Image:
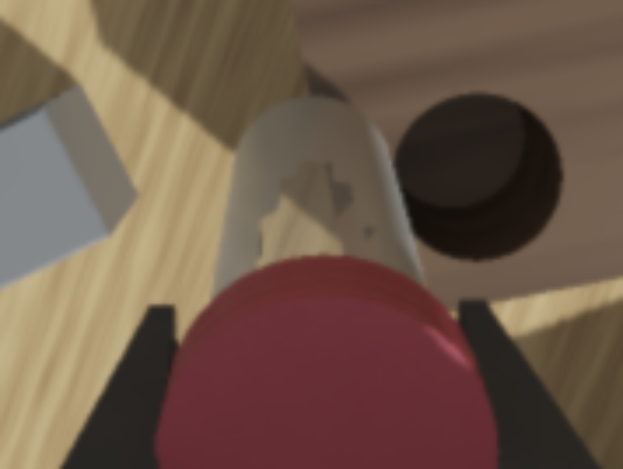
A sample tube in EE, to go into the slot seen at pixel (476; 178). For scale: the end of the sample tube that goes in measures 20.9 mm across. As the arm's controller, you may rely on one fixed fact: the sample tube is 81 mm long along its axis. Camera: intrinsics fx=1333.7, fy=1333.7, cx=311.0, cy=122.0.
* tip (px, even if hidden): (312, 171)
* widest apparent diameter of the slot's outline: 172 px
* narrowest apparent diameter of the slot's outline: 167 px
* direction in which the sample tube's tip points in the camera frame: [-0.01, -0.22, 0.97]
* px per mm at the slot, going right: 7.5

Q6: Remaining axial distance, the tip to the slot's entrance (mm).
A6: Hard to tell from nearly end-on: probably 0 to 7 mm. A look from the side would help.
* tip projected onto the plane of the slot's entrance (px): (312, 168)
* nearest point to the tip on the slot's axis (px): (478, 181)

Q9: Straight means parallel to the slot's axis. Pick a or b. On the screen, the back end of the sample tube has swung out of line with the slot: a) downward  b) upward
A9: a

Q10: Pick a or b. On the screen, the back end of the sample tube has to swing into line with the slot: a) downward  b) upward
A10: b

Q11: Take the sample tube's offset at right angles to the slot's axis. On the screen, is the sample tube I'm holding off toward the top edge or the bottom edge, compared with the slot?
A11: top

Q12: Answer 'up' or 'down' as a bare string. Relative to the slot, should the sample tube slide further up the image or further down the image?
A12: down

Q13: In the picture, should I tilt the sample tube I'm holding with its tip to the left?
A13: No

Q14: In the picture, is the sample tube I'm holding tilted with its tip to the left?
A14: Yes
